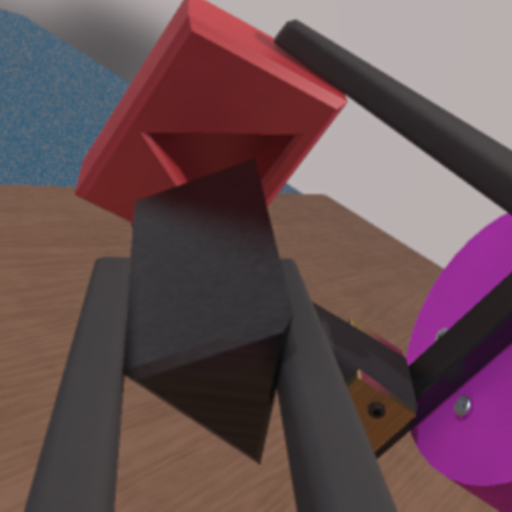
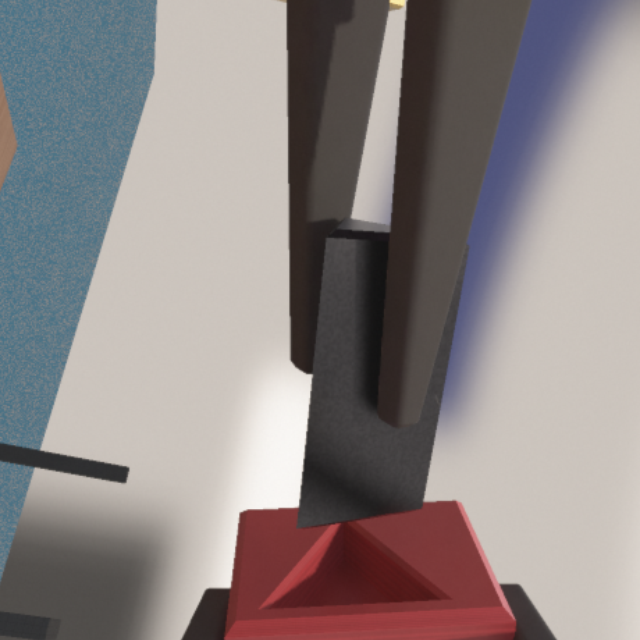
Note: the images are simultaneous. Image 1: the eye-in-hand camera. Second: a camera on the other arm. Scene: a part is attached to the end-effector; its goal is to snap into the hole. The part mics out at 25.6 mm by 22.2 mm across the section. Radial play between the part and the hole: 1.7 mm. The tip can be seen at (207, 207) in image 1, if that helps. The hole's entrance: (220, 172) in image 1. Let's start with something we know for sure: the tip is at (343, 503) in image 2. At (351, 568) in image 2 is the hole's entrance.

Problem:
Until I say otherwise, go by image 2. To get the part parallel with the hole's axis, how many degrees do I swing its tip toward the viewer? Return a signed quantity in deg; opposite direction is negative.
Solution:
-3
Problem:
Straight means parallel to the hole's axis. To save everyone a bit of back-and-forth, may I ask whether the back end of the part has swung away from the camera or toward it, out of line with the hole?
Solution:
Away
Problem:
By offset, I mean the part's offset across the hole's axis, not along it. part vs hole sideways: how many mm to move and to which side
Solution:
1.5 mm, right
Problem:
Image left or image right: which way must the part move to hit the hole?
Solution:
Image right
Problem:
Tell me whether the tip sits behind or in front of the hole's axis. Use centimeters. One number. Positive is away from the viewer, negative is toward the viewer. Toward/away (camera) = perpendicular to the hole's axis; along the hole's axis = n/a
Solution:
0.27
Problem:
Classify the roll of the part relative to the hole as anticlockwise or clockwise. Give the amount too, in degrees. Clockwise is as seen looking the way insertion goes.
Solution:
Anticlockwise, 22°
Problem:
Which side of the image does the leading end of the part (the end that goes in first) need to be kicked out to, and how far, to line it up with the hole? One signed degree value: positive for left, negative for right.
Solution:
-7°
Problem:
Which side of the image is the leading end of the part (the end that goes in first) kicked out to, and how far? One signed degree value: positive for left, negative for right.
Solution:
7°
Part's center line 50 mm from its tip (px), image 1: (224, 387)
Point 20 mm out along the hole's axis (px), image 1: (224, 231)
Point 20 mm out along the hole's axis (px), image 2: (351, 478)
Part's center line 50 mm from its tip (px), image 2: (378, 232)
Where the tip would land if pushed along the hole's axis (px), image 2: (343, 560)
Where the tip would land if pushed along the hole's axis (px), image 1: (206, 171)
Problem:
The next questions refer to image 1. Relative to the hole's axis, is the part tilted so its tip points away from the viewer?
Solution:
Yes
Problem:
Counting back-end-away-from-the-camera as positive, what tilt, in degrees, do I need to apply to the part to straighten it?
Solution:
7 degrees
